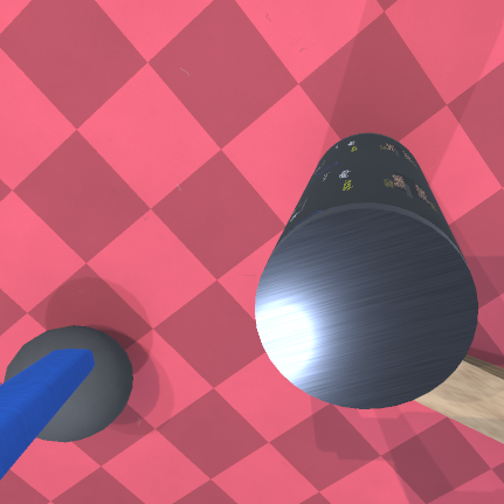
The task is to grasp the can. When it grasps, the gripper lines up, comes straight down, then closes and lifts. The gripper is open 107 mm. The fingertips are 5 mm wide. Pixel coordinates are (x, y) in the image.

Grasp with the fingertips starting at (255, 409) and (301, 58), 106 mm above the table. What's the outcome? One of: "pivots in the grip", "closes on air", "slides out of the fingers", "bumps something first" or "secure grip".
slides out of the fingers
